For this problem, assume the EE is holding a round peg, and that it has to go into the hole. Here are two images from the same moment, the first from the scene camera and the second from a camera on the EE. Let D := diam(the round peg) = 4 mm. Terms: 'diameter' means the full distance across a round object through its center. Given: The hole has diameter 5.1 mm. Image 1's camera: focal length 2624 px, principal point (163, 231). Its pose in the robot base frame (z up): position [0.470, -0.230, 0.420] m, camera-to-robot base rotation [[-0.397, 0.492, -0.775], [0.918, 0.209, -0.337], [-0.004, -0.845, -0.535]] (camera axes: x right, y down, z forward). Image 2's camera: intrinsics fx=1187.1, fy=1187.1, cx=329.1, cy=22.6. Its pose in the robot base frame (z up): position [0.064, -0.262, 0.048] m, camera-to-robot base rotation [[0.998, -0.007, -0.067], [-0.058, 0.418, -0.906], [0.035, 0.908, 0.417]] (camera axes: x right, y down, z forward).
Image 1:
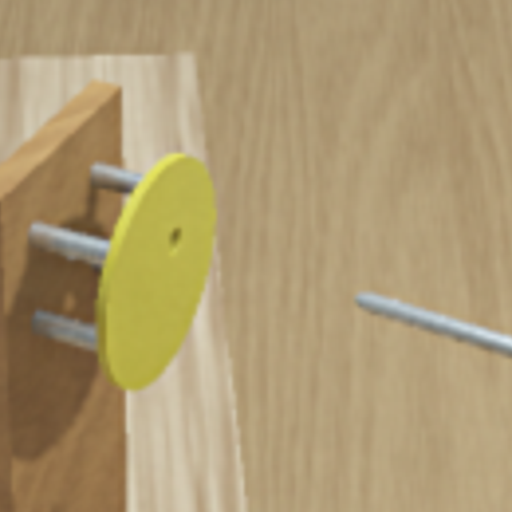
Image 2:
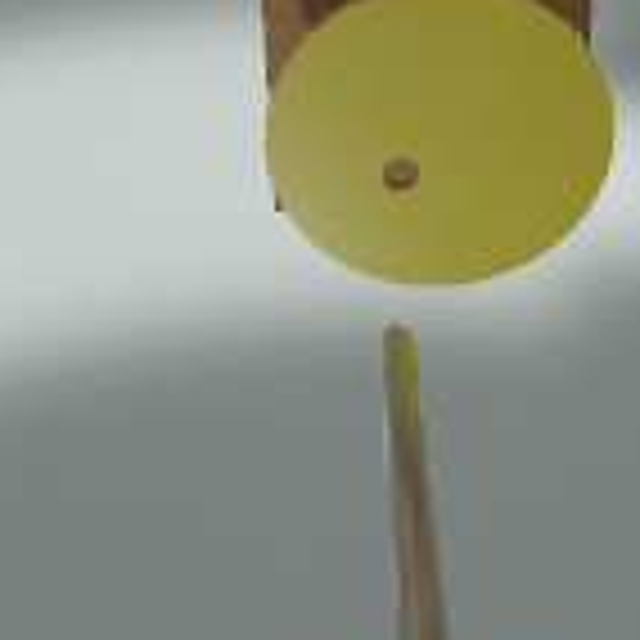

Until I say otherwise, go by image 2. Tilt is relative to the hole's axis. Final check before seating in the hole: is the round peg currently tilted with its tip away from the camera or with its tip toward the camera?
It is tilted with its tip 3° away from the camera.
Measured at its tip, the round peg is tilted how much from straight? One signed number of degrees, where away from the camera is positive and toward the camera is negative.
+3°
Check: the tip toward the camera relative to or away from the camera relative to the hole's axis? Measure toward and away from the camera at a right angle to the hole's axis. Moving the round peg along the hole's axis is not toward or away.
toward
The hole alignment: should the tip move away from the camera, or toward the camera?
away
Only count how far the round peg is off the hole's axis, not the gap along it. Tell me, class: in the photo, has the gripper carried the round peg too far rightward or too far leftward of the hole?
It has carried it too far leftward.
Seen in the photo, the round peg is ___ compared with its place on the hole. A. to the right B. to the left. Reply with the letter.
B
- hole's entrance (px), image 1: (174, 240)
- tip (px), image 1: (356, 298)
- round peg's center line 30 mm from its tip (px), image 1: (499, 344)
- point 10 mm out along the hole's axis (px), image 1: (219, 253)
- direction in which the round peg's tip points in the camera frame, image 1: [-0.89, -0.28, 0.36]
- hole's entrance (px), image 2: (400, 174)
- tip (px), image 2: (395, 331)
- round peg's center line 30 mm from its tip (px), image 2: (414, 545)
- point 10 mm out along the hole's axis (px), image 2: (404, 214)
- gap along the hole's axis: 39 mm
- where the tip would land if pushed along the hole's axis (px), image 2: (380, 150)
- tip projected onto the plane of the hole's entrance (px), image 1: (181, 251)
